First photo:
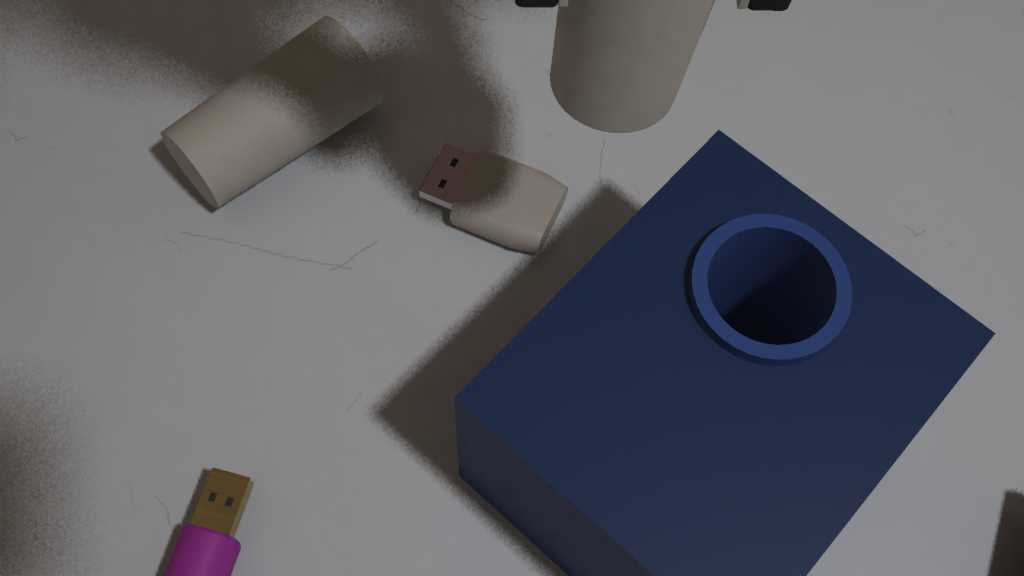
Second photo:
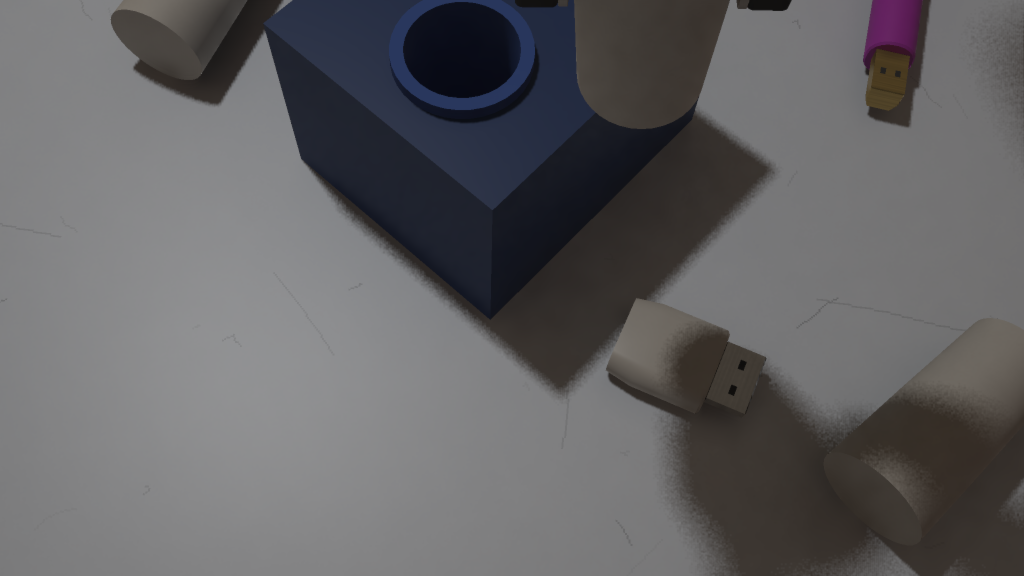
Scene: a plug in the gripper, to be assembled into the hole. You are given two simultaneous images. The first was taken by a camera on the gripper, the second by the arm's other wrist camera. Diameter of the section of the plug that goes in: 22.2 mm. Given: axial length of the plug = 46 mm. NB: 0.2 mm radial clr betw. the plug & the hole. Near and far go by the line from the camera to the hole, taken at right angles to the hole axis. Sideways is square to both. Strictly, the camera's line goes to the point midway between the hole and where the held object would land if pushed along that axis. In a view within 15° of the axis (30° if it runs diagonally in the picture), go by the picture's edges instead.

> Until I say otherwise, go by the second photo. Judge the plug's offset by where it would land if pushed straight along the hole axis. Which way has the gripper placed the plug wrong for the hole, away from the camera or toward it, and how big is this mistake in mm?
Toward the camera, 21 mm.

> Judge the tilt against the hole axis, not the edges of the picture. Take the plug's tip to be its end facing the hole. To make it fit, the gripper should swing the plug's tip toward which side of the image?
Left

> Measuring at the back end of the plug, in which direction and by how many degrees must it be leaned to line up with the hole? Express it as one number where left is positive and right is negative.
-3.1°

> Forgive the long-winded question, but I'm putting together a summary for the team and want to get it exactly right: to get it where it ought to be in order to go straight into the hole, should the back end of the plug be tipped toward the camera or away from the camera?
Away

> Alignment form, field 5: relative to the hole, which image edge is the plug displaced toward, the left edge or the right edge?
Right edge

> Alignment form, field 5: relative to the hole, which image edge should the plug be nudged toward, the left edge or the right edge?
Left edge
